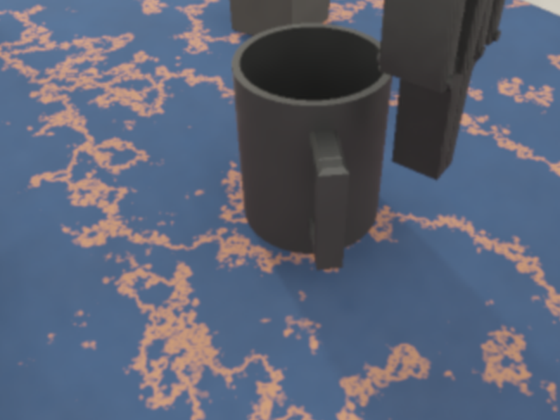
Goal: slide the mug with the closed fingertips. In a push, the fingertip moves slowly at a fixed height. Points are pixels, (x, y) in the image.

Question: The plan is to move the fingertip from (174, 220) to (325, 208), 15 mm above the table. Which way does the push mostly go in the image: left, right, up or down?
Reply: right

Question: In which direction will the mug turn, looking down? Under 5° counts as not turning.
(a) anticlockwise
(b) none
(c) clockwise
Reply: a
